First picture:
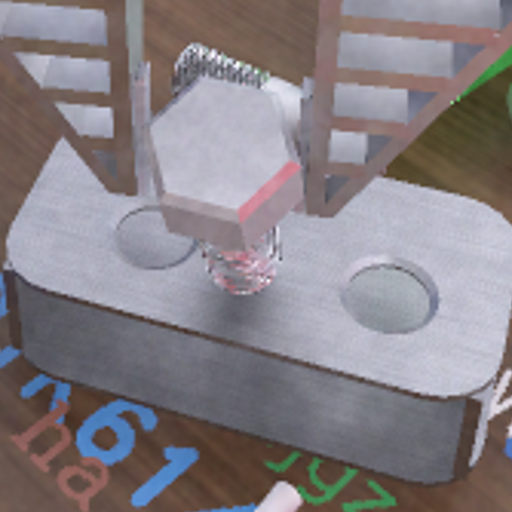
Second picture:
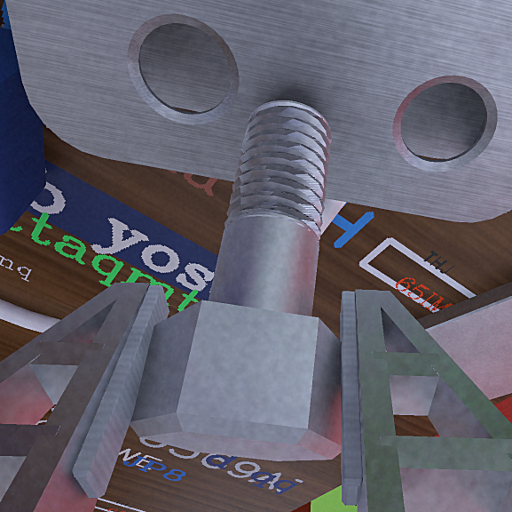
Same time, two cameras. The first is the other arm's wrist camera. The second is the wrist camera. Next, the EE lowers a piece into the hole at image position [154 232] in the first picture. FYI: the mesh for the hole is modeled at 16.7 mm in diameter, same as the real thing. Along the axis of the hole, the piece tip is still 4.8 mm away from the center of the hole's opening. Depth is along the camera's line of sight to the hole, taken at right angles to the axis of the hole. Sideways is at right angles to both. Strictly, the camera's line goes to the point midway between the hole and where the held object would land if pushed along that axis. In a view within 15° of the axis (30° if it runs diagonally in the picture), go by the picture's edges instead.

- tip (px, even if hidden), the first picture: [242, 258]
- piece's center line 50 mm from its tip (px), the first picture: [221, 156]
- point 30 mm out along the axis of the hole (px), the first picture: [152, 131]
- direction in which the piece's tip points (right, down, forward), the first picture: [0.15, 0.54, 0.83]
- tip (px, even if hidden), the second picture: [289, 130]
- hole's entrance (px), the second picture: [183, 73]
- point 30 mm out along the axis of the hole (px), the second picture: [130, 155]
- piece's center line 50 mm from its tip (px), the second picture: [244, 407]
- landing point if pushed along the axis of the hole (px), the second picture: [291, 118]
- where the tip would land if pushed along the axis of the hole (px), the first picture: [242, 273]
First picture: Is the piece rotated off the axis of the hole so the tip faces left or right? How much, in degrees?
right, 6°
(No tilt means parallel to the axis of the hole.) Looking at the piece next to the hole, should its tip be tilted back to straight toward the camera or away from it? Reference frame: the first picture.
Its tip should be tilted back toward the camera.
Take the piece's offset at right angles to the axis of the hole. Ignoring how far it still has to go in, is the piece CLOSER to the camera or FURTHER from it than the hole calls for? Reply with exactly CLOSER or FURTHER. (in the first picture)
CLOSER
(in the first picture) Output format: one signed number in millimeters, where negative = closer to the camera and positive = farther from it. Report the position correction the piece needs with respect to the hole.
10.4
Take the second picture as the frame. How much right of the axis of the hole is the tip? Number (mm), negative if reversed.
21.1
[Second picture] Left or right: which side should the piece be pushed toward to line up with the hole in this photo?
left
